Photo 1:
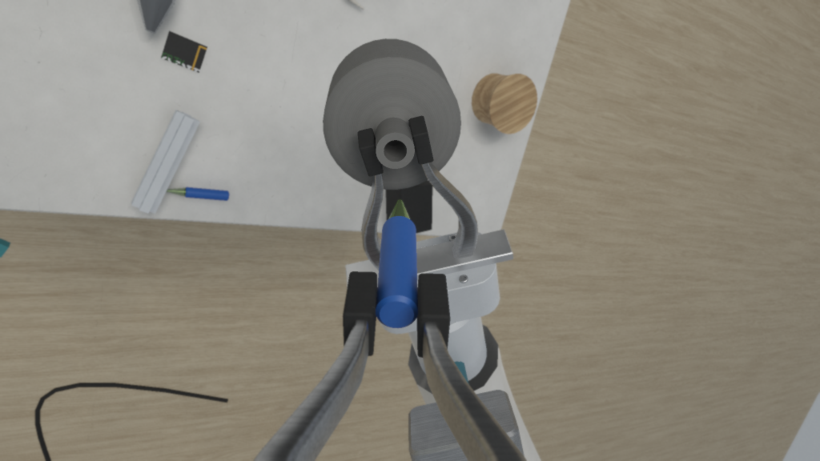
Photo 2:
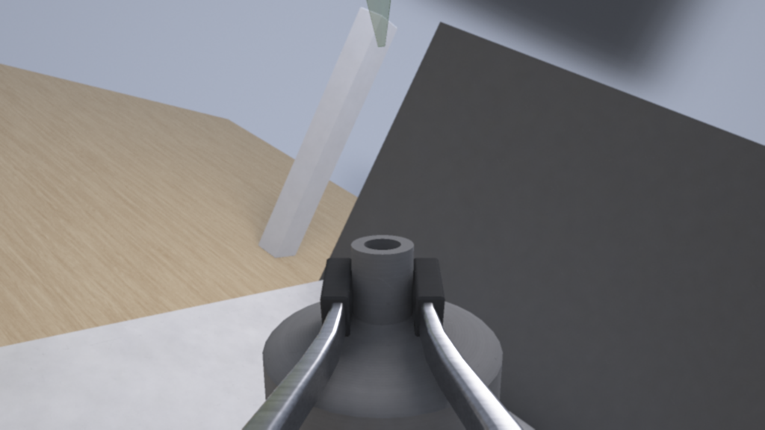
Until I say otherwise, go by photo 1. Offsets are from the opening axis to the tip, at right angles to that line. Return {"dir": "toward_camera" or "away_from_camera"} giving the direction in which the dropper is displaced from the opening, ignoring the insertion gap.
{"dir": "toward_camera"}
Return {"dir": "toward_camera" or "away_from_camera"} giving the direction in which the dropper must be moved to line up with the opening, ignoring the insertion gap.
{"dir": "away_from_camera"}
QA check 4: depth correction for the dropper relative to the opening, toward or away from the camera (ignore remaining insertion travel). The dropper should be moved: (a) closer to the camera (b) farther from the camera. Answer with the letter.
b
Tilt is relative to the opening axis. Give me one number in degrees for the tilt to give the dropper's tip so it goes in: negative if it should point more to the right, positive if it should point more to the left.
+4°
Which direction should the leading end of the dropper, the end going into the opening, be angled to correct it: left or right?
left
